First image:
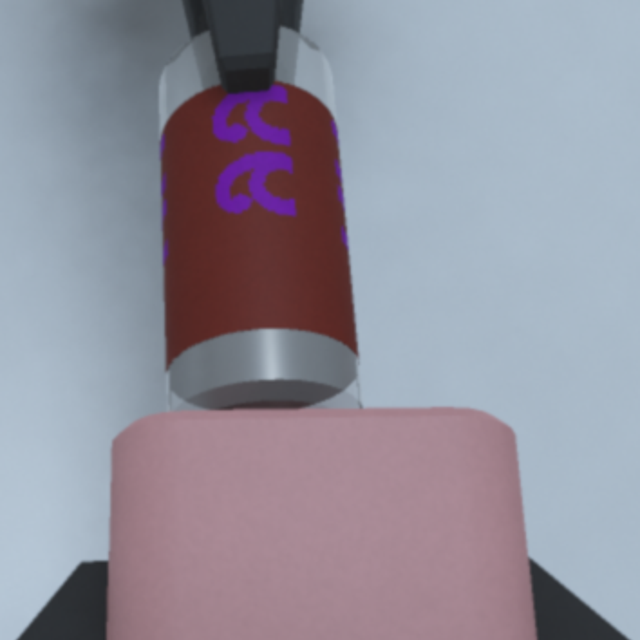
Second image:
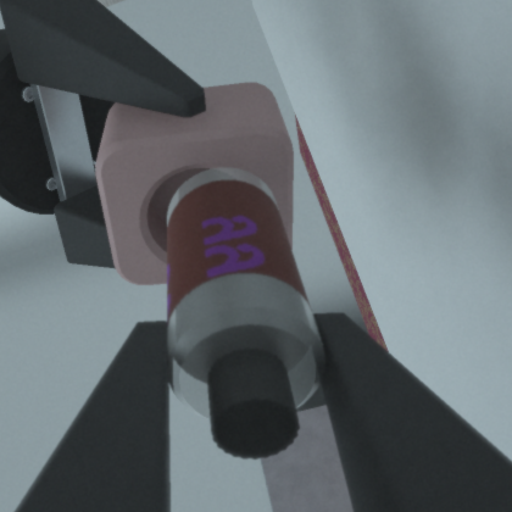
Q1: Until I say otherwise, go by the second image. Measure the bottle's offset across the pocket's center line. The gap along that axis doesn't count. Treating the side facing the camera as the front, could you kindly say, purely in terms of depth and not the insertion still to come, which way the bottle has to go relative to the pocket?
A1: Toward the back

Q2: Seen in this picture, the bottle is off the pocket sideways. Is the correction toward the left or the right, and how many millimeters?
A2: Toward the left, 5.6 mm

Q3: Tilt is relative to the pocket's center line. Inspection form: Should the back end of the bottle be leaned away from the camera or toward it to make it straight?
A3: The back end should be leaned 2° away from the camera.

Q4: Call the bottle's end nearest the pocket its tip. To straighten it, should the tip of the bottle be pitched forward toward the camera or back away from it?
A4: The tip should be pitched forward toward the camera.

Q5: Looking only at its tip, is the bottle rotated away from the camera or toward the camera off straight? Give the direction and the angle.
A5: Away from the camera, 2°
